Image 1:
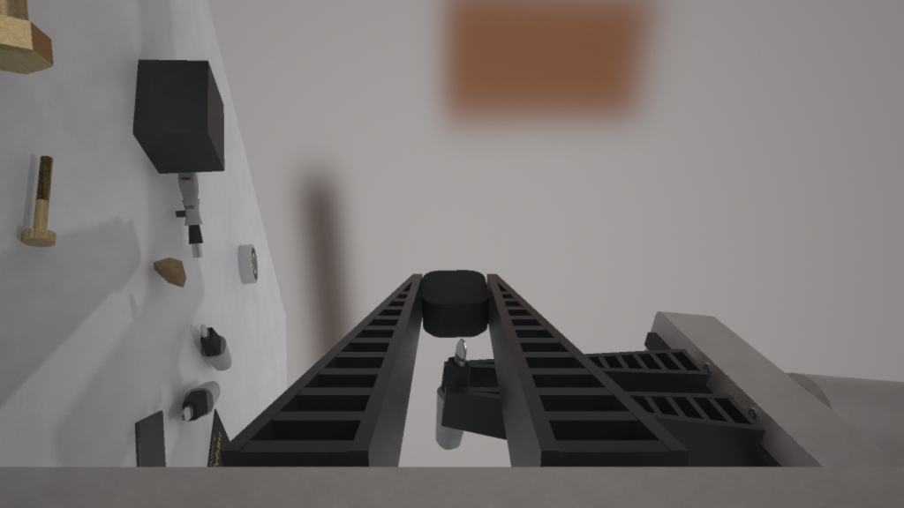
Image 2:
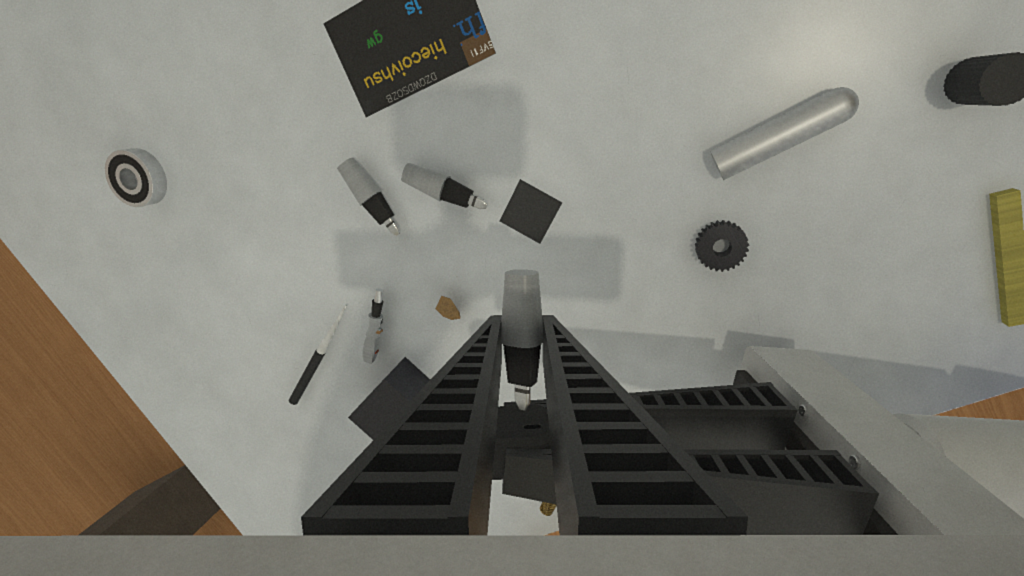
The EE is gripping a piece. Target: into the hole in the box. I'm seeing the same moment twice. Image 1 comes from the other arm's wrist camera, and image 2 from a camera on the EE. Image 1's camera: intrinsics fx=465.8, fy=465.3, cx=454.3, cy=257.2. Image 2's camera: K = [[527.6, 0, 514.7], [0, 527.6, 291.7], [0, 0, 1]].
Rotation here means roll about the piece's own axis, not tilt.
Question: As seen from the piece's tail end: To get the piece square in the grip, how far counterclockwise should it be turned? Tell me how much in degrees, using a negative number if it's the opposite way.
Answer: +27
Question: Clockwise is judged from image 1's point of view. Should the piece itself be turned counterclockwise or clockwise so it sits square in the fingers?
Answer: Clockwise
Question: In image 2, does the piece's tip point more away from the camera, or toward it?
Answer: Away
